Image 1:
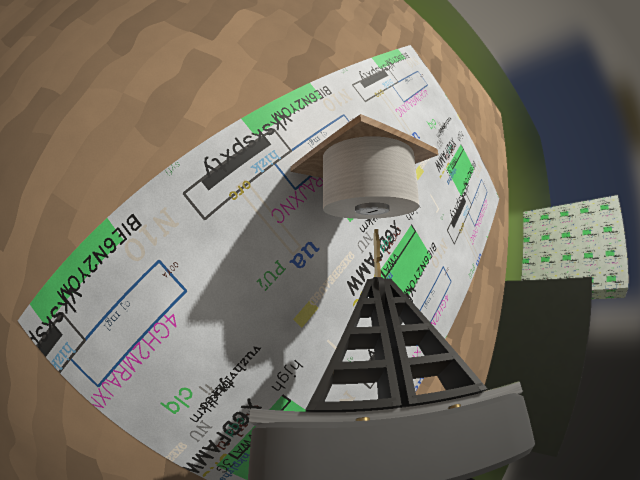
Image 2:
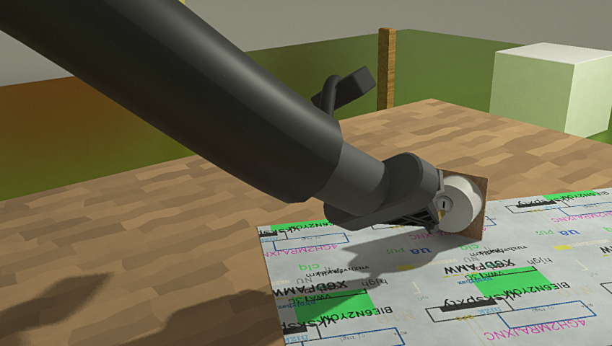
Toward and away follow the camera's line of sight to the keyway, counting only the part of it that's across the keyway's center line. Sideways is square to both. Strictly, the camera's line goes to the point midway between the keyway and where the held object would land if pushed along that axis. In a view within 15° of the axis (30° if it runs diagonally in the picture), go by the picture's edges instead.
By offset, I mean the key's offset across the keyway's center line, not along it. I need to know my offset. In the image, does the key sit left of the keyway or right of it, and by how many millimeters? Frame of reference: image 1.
Right of it, 2 mm
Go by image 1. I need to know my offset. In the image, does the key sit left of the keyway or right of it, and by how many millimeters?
Right of it, 2 mm
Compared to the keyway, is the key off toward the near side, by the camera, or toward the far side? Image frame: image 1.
Toward the far side, 4 mm.
